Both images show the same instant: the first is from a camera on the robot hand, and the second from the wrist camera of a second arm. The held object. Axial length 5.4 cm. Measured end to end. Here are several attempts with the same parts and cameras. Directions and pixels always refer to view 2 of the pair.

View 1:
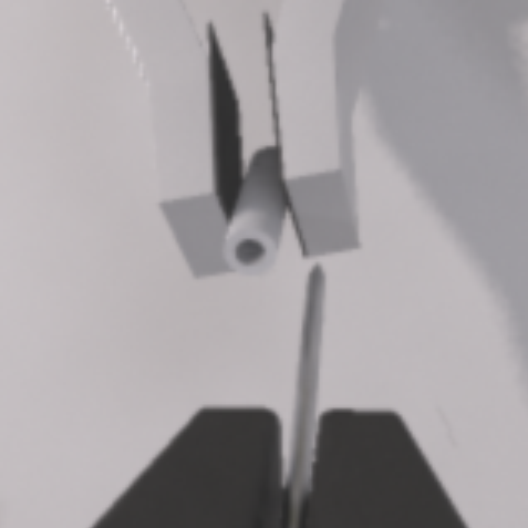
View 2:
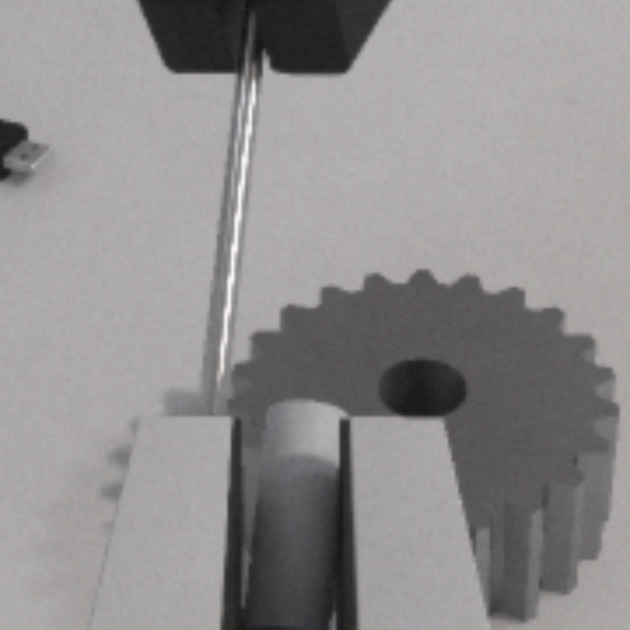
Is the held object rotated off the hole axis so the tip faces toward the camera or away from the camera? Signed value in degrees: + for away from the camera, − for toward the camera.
-1
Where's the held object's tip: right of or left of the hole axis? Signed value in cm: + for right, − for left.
-0.88
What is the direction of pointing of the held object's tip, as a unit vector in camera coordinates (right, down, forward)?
[-0.06, 0.86, -0.51]

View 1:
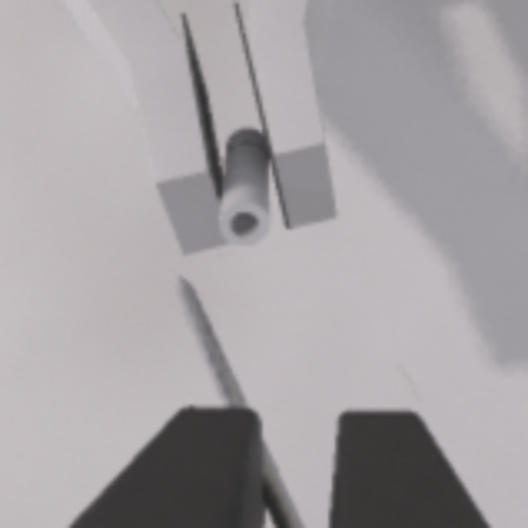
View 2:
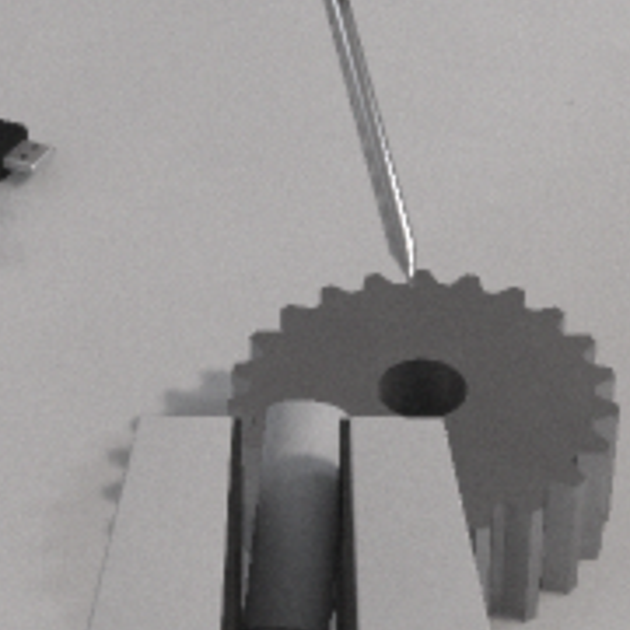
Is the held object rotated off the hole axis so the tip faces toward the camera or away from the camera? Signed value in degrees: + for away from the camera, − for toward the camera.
-3
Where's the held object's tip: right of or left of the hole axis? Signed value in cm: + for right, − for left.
0.84
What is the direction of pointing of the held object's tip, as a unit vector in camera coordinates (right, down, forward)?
[0.21, 0.83, -0.52]

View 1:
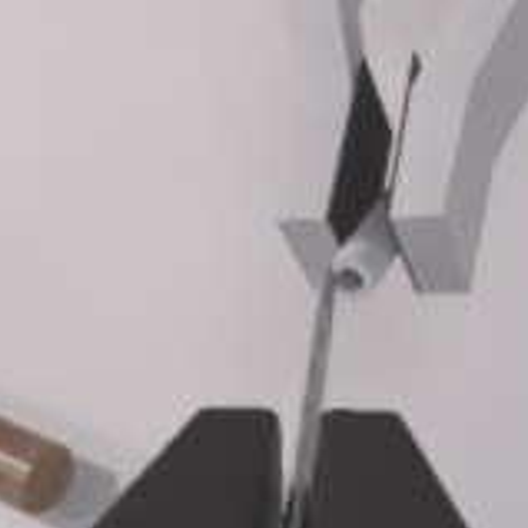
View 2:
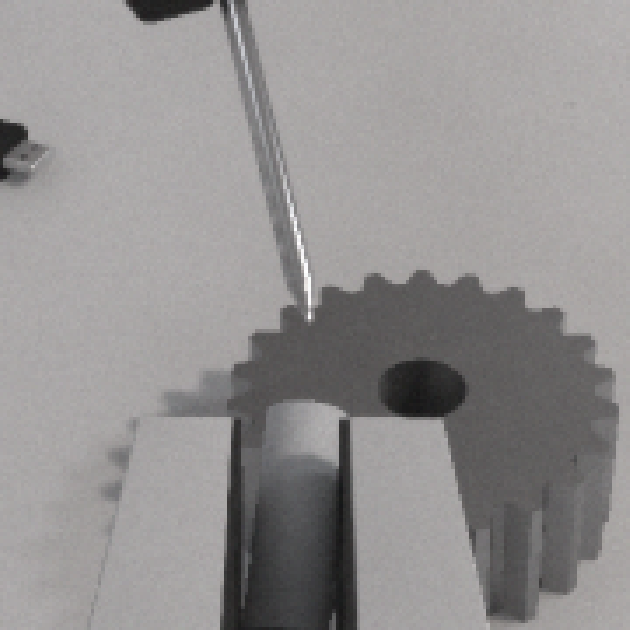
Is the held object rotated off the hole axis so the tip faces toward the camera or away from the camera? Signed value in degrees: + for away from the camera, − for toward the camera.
-4
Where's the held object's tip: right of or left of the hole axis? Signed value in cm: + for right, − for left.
-0.07
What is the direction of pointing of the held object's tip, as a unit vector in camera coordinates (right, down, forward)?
[0.22, 0.82, -0.53]

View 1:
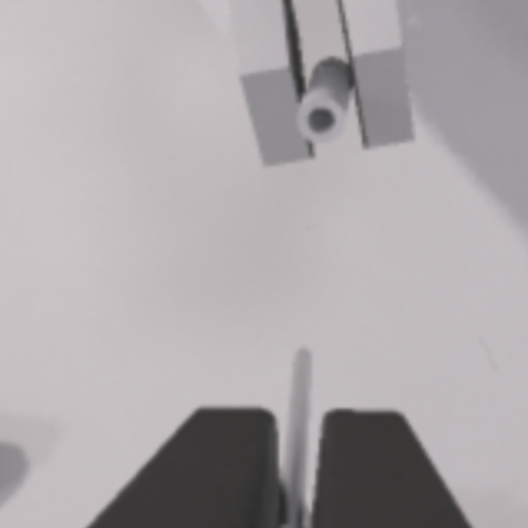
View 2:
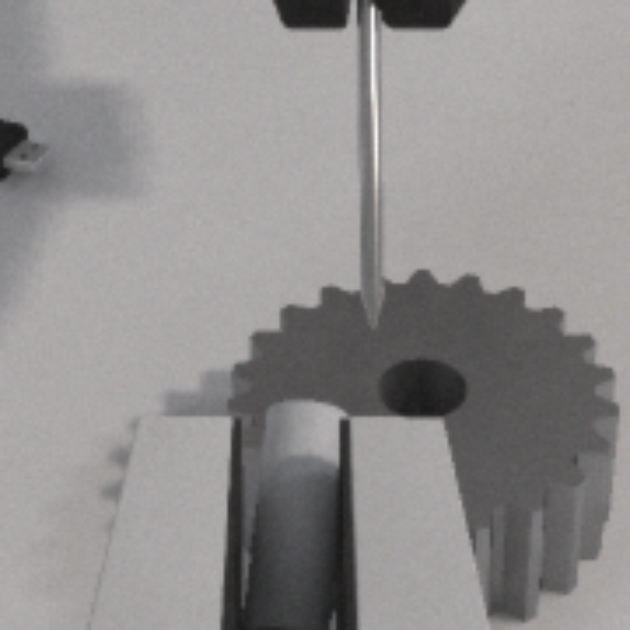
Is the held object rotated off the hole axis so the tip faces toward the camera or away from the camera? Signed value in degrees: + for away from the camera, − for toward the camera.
9
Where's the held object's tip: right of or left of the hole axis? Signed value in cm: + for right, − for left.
0.56
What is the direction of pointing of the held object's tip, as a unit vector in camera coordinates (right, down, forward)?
[0.01, 0.94, -0.35]

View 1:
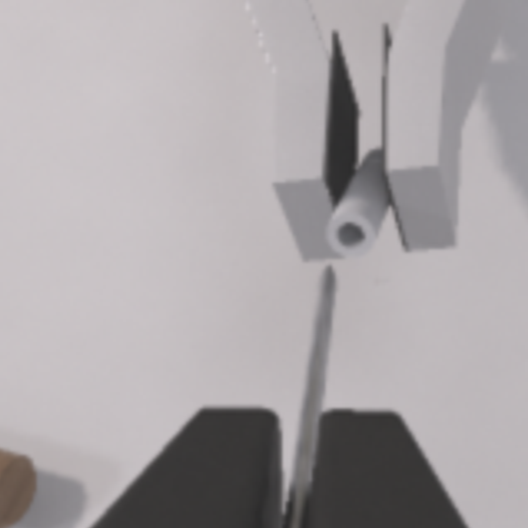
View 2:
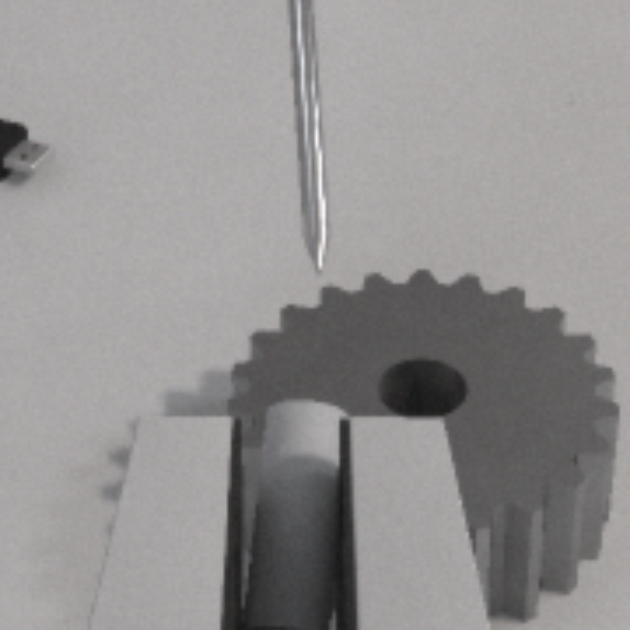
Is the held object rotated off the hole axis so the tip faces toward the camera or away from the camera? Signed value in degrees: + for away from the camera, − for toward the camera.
-5
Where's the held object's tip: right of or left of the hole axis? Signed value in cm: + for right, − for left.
-0.03
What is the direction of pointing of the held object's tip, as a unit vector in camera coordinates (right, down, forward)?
[0.07, 0.82, -0.56]
